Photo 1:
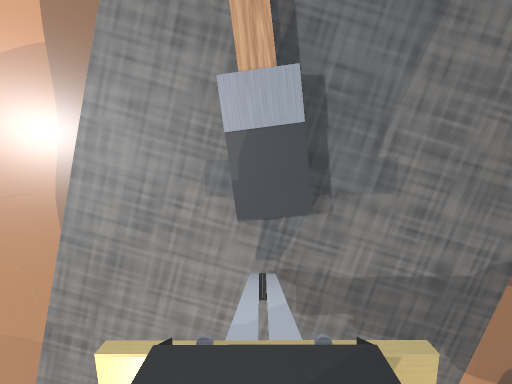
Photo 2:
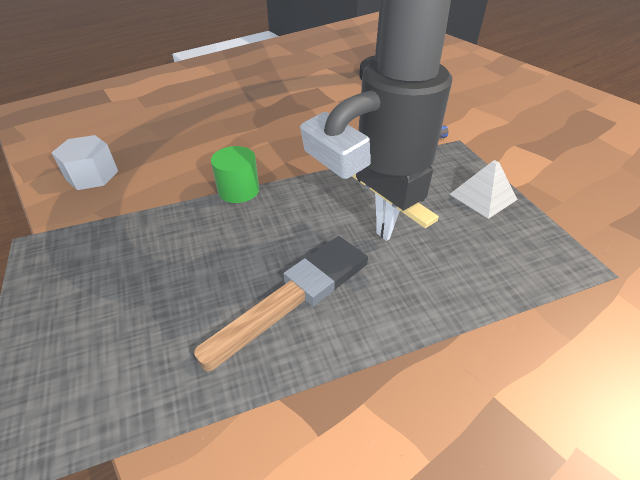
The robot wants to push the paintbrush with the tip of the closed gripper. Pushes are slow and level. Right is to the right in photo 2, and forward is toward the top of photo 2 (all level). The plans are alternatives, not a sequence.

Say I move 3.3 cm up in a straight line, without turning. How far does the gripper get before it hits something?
All the way

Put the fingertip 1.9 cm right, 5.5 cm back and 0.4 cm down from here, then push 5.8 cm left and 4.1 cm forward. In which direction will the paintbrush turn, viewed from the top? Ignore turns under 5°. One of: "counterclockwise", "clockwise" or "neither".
counterclockwise

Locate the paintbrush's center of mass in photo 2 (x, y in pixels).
[297, 290]

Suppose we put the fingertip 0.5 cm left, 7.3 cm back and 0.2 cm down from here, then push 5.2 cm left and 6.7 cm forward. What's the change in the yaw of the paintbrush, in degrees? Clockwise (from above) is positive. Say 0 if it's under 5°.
-28

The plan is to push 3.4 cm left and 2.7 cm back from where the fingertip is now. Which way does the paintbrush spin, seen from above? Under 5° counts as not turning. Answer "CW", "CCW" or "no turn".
no turn

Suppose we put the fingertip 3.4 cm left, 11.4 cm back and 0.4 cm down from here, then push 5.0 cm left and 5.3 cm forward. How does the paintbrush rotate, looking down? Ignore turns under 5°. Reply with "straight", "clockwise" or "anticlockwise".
anticlockwise

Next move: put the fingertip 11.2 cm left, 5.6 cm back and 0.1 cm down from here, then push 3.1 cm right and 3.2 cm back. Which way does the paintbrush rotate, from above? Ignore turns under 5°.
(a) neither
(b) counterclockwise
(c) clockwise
b

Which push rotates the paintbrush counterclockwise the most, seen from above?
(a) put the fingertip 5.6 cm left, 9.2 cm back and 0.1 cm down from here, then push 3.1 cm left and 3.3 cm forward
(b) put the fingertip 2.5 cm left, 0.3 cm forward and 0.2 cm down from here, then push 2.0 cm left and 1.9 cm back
(a)

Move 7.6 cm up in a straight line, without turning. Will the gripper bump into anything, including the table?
No

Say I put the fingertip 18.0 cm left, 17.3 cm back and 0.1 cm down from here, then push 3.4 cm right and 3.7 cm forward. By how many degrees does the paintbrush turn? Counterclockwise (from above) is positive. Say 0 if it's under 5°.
0
